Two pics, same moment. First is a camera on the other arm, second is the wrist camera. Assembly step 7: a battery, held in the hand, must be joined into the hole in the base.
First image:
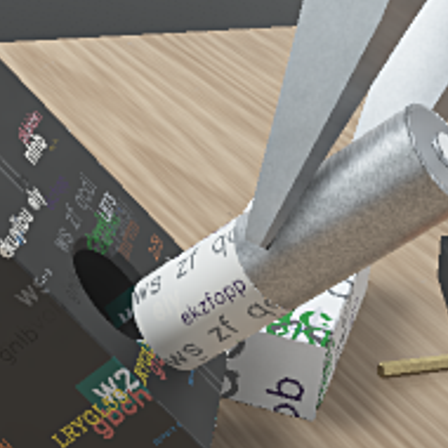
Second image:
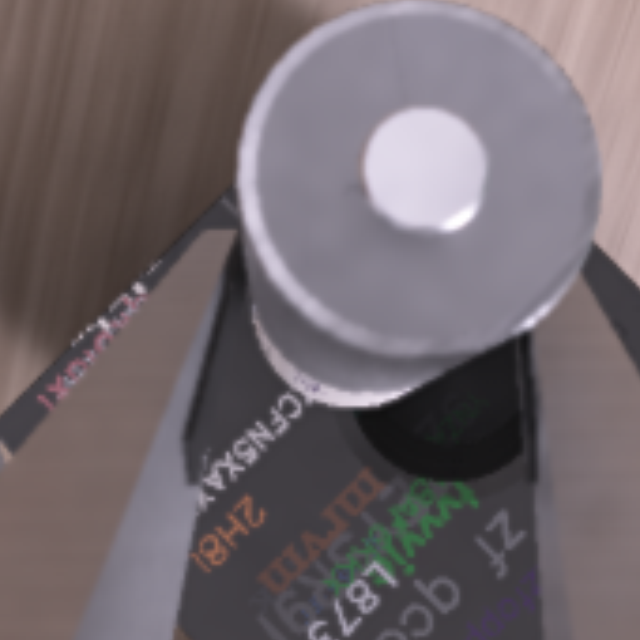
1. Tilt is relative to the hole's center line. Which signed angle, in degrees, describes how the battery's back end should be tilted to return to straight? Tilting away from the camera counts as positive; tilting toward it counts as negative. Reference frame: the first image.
+11°
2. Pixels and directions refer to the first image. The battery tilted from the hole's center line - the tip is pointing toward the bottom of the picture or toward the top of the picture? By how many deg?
up, 4 deg
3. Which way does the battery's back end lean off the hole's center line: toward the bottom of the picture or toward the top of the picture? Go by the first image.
down
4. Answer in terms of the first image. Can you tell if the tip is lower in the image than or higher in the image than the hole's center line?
lower
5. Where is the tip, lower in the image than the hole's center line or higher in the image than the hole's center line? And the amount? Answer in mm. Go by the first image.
lower, 11.8 mm
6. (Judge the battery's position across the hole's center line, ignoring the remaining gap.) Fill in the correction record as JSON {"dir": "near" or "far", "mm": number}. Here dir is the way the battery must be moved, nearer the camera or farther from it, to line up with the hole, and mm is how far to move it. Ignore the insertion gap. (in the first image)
{"dir": "near", "mm": 5.1}
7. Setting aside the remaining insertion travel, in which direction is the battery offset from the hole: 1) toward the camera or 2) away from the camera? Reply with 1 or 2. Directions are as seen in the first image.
2
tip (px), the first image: [168, 323]
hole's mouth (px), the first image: [118, 289]
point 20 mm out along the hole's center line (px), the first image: [190, 232]
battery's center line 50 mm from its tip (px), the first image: [357, 206]
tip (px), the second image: [354, 306]
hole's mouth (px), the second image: [450, 380]
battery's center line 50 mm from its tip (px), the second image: [393, 229]
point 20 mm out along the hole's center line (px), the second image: [449, 400]
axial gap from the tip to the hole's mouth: 2.0 mm
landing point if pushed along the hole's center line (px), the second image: [355, 305]
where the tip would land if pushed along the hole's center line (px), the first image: [161, 329]
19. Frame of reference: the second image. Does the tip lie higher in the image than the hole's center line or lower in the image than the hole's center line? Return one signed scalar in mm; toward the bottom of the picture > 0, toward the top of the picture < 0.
-7.9
